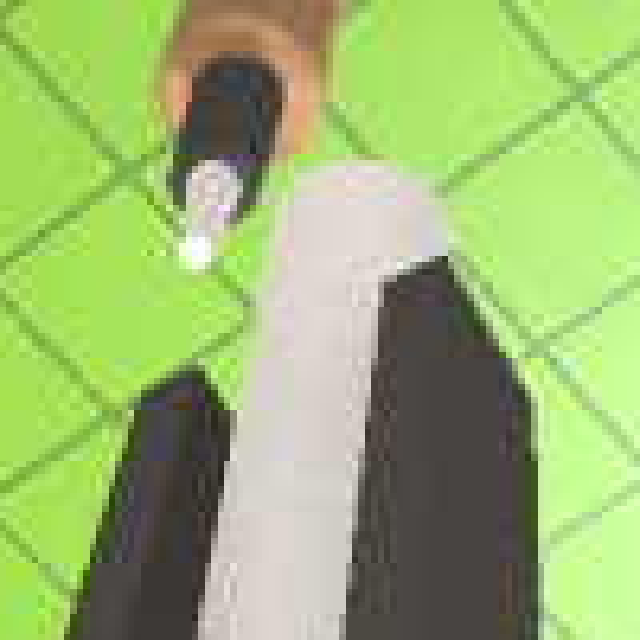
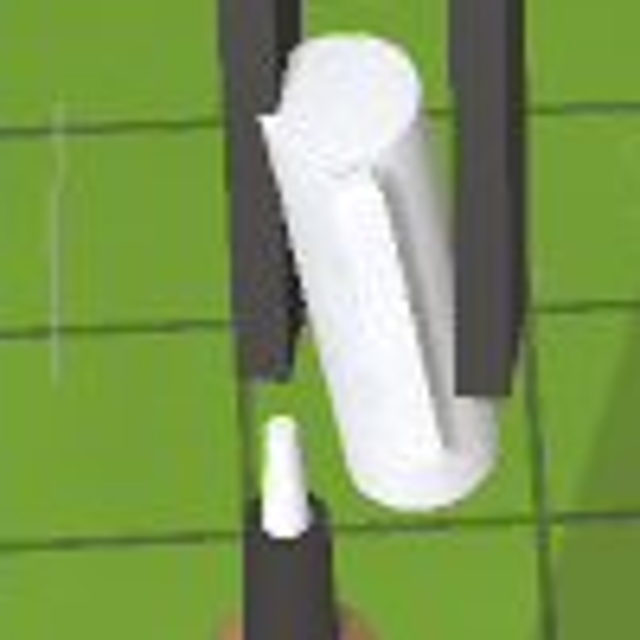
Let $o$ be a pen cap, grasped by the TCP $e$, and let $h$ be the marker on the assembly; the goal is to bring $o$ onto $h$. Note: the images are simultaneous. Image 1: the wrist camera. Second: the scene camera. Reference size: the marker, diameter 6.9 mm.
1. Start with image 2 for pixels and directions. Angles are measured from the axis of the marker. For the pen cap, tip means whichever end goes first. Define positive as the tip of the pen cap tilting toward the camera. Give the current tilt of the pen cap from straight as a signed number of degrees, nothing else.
-7

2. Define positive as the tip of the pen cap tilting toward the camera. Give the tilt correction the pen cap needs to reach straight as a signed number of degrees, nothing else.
7

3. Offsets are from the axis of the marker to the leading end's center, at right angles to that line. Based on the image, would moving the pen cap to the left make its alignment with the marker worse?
No

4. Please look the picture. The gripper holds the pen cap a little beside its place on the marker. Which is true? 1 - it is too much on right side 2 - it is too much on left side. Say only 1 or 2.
1

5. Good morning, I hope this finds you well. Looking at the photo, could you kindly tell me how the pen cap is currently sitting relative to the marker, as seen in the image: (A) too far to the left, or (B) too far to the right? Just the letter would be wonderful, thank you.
B

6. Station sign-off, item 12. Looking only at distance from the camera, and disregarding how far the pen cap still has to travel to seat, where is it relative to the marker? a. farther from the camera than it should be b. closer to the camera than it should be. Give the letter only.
b

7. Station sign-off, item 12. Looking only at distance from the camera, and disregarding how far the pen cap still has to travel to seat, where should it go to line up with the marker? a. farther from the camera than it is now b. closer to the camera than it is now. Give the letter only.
a

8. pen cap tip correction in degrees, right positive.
-7

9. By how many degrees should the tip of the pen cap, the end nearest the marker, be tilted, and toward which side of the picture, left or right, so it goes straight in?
7° to the left

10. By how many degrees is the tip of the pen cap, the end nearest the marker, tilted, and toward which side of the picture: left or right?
7° to the right
